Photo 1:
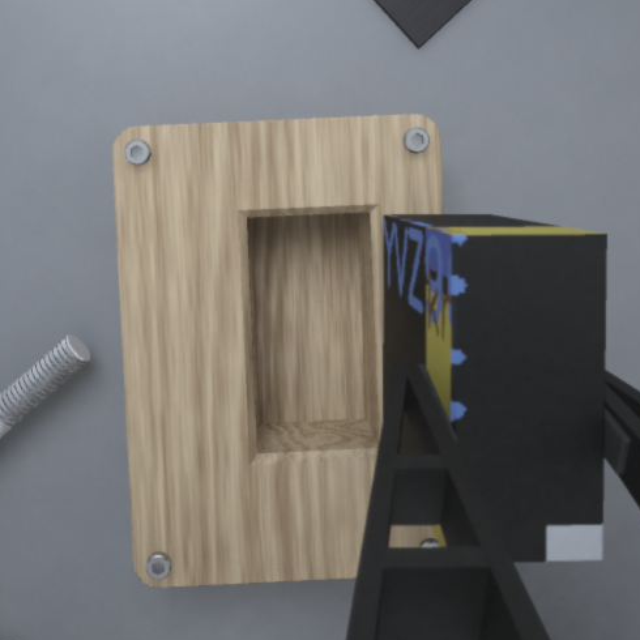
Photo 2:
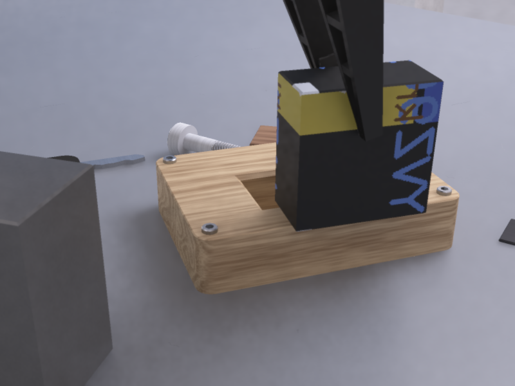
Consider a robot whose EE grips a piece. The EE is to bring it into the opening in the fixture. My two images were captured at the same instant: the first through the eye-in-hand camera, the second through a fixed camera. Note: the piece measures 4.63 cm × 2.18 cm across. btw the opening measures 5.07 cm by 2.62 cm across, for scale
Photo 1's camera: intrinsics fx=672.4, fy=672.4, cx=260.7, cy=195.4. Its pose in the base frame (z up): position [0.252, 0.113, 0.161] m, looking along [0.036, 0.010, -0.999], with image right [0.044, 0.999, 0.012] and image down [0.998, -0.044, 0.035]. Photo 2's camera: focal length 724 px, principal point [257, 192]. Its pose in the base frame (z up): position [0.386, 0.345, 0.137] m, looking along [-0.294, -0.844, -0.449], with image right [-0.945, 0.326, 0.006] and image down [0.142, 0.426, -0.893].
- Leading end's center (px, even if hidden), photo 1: [434, 324]
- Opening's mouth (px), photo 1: [314, 335]
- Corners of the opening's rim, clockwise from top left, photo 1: [246, 218], [371, 212], [380, 451], [257, 457]
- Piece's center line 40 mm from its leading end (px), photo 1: [510, 385]
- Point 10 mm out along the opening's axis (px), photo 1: [318, 347]
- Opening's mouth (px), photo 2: [316, 181]
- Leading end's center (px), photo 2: [349, 207]
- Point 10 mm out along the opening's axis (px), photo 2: [317, 157]
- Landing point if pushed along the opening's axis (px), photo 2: [349, 211]
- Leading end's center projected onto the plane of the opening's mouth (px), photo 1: [432, 323]
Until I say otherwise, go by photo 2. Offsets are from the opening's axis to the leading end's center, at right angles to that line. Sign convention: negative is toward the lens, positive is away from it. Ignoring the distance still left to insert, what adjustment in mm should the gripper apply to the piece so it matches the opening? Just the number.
22
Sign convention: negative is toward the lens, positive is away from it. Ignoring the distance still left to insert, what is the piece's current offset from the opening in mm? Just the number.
-22
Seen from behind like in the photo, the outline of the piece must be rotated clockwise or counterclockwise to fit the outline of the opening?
counterclockwise
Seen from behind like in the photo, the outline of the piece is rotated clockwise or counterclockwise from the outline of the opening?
clockwise
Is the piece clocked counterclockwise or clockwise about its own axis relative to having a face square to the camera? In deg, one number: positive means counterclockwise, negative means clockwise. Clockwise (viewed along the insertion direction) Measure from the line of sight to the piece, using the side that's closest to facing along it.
25
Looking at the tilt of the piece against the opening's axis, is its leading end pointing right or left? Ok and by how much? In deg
0 deg
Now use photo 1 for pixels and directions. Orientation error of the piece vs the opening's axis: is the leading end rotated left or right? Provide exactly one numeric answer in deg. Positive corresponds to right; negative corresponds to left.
-1
